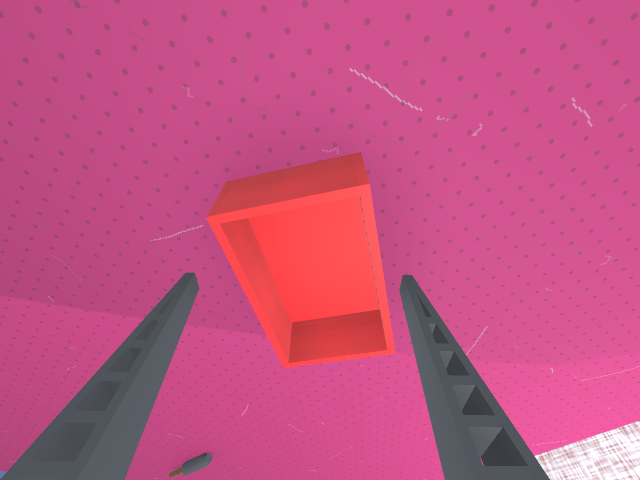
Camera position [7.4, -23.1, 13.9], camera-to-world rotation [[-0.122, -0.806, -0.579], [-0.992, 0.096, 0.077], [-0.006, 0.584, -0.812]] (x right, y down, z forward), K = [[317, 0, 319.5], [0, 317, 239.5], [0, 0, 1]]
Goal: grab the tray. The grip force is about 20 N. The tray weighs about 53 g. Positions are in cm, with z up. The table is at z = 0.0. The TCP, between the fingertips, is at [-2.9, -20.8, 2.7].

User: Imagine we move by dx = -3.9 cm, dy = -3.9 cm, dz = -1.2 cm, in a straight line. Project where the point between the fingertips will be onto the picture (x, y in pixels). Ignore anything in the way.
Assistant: [378, 311]

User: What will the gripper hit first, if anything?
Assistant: The tray
